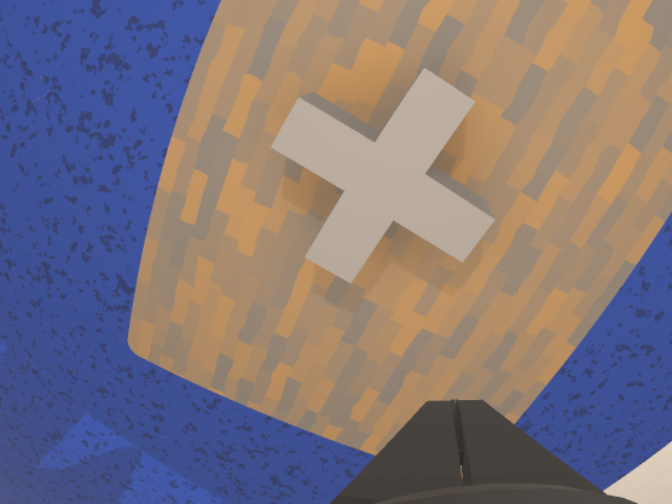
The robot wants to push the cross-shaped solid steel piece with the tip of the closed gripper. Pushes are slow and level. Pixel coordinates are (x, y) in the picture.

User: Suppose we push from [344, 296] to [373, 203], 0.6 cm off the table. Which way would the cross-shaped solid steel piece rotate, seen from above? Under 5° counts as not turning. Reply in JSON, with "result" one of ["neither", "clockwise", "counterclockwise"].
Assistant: {"result": "neither"}
